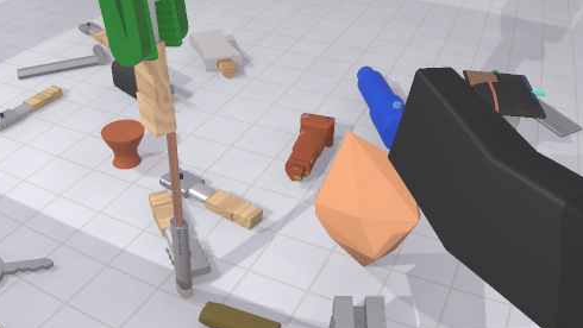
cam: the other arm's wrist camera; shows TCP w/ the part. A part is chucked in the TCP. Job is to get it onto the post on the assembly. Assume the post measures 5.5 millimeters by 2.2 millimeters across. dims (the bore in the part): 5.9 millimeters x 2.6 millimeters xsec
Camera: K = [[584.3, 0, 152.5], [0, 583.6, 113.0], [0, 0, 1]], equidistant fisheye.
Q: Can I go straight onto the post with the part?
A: No. Roll the part 3° clockwise, as seen from its rear end. Move the part 4 mm right and 30 mm farther from the camera. Then guide it straight on.
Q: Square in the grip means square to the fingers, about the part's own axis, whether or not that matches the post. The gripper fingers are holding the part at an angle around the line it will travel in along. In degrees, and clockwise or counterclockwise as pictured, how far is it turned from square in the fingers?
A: 28 degrees, clockwise
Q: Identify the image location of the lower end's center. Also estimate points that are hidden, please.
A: (158, 127)
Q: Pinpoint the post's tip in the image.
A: (170, 131)
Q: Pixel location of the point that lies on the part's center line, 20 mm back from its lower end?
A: (150, 68)
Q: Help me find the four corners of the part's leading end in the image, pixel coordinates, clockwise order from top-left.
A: (140, 124), (161, 116), (177, 130), (156, 138)
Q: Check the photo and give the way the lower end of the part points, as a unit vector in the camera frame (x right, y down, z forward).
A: [0.12, 0.86, 0.50]
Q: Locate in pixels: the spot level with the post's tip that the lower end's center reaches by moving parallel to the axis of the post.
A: (164, 179)
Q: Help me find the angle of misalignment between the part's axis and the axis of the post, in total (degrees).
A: 2°
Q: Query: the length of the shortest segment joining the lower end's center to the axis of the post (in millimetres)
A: 30 mm
